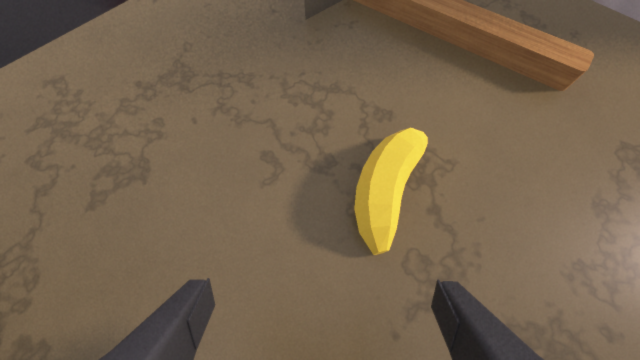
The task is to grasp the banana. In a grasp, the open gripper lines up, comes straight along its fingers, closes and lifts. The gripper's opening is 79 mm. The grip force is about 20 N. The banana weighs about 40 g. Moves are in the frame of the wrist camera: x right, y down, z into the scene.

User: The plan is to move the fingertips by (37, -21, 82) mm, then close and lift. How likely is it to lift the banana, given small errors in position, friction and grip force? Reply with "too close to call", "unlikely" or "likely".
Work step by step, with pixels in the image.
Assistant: Open fingertips: (317, 209) and (440, 209)
Their height above the table: 10 mm
Way in: clear.
The fingers overlap it by 19 mm from their tips.
Width at the pads: 28 mm
Once gripped, the pads press on it about 10° from head-on.
Weight: about 40 g
Center of mass: (388, 178)
The pads can hold that.
Answer: likely
